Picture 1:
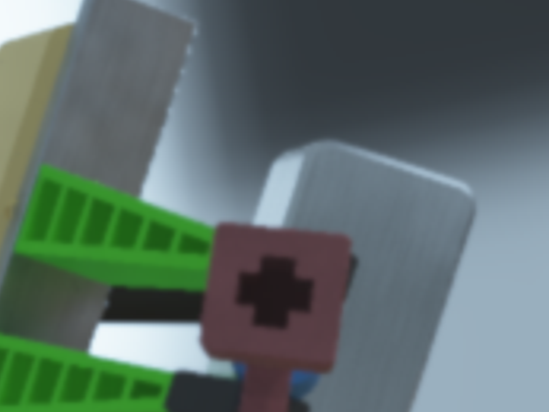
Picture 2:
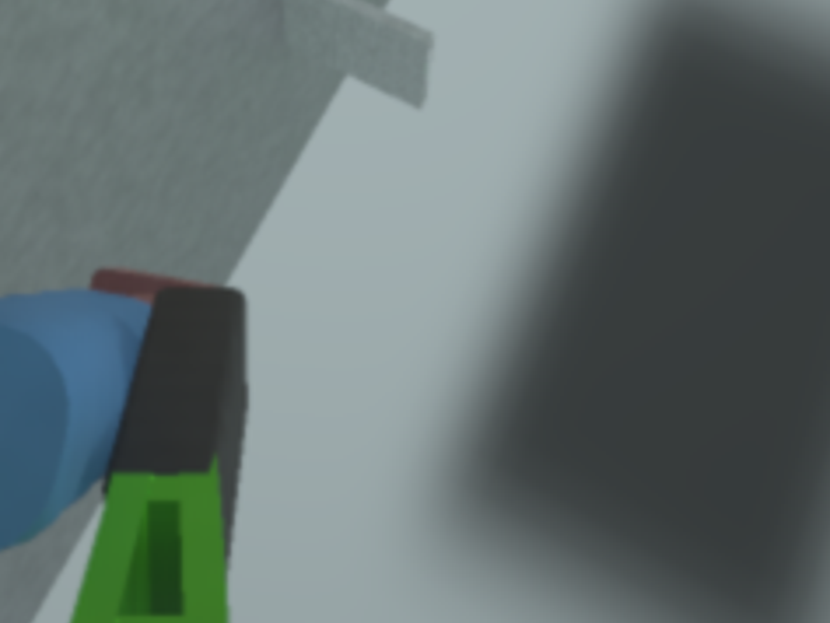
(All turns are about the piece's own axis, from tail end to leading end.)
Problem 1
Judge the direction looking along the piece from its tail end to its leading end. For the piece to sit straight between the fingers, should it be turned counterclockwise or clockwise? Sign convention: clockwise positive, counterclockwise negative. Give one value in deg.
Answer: -10
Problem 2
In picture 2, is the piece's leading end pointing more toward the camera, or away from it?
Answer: Away
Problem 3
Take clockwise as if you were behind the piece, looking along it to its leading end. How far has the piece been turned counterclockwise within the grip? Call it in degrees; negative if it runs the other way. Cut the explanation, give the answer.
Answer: -10
